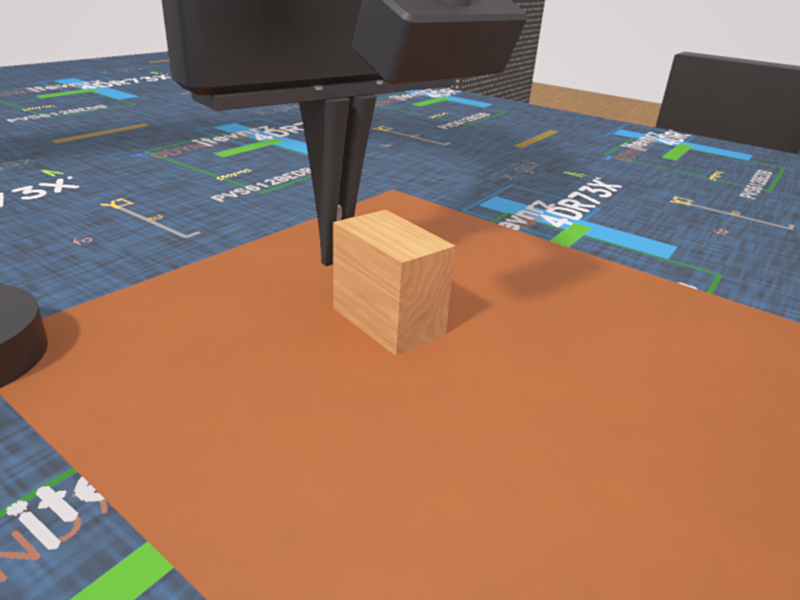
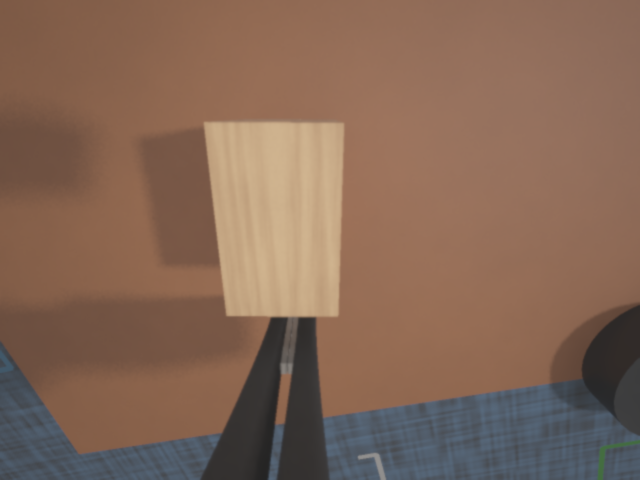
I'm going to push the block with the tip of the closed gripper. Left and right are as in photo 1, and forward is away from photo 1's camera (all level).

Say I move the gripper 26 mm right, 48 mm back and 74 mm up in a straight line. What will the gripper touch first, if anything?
The block
